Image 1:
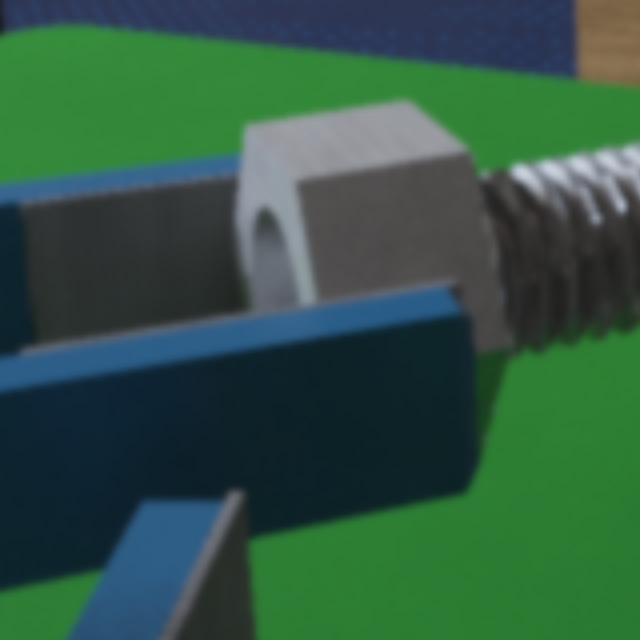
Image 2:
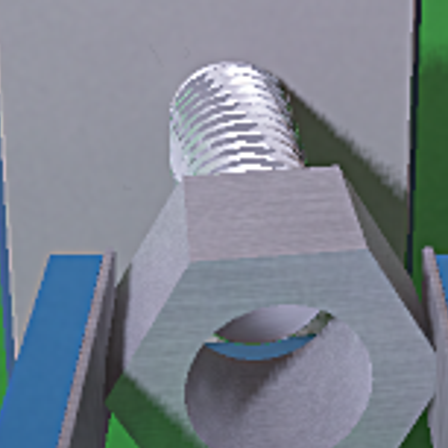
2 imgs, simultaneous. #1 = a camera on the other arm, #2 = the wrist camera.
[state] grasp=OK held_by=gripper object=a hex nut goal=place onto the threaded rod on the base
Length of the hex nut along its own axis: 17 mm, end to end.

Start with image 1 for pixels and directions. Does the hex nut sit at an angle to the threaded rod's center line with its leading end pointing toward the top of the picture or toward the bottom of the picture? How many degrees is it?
Up, 0.1°

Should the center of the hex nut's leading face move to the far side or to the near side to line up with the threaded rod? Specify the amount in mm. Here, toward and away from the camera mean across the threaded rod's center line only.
0 mm

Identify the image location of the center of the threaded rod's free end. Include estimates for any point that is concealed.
[459, 272]

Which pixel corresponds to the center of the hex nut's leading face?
[445, 275]

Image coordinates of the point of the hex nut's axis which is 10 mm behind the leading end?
[348, 295]

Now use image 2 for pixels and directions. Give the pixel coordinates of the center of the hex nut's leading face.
[261, 288]

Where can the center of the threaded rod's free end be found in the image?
[259, 280]

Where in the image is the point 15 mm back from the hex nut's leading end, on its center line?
[277, 374]

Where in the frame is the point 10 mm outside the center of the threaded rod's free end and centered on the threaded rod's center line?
[269, 334]

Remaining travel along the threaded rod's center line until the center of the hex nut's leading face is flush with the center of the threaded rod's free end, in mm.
1 mm

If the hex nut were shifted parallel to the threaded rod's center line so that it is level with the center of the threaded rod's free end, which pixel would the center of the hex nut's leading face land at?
[259, 280]

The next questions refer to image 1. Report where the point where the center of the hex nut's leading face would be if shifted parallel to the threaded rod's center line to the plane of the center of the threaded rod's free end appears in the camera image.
[459, 272]
